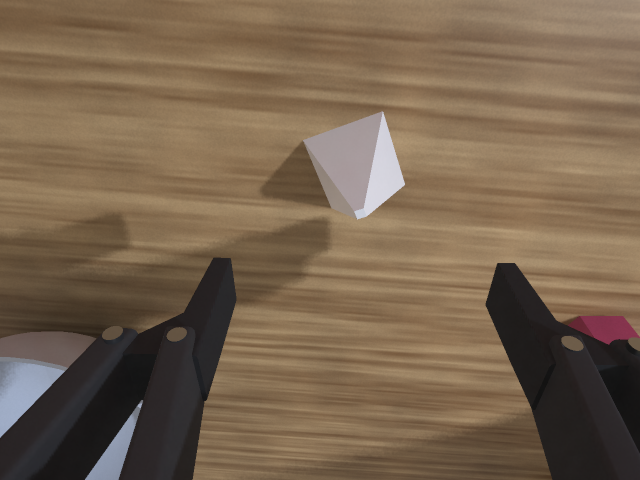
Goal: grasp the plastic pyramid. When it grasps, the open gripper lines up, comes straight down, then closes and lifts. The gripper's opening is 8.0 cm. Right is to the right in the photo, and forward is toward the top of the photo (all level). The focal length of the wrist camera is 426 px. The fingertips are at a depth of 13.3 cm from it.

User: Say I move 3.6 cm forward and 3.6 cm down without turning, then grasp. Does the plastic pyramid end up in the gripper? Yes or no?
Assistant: No
